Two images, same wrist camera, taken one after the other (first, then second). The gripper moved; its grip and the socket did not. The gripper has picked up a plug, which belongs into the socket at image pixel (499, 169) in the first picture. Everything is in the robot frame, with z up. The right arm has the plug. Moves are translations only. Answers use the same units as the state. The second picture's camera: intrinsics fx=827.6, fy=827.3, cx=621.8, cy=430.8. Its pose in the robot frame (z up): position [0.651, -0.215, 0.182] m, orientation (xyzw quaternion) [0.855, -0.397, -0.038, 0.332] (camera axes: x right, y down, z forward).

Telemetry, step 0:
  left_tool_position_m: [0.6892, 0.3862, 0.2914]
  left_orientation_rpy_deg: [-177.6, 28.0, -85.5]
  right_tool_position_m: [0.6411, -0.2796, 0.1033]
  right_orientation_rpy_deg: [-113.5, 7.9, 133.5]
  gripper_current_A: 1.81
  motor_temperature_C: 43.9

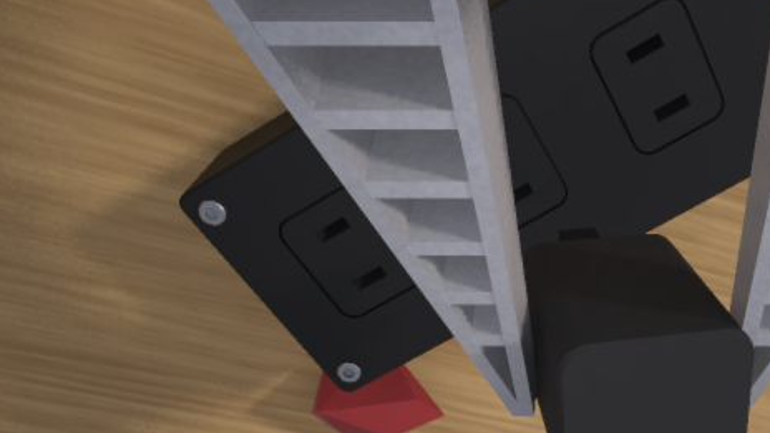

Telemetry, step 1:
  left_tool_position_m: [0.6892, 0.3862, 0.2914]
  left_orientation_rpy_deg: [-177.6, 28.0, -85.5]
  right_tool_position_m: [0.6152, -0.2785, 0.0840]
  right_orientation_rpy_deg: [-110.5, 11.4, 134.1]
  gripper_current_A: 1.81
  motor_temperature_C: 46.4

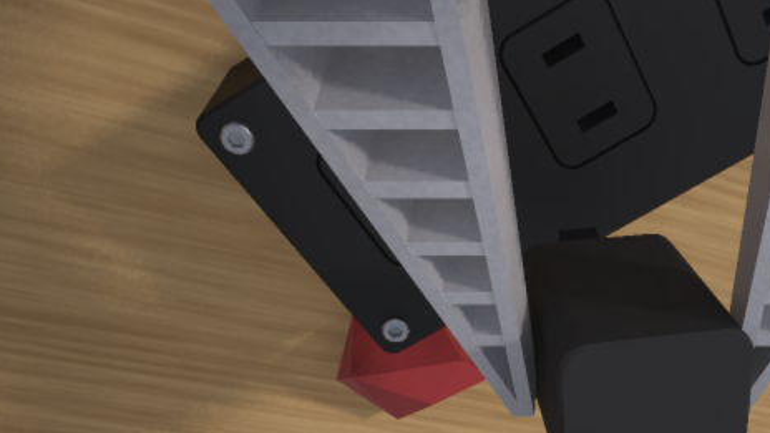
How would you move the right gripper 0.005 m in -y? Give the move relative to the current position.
[0.0000, -0.0050, 0.0000]
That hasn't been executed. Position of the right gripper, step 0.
[0.6411, -0.2796, 0.1033]
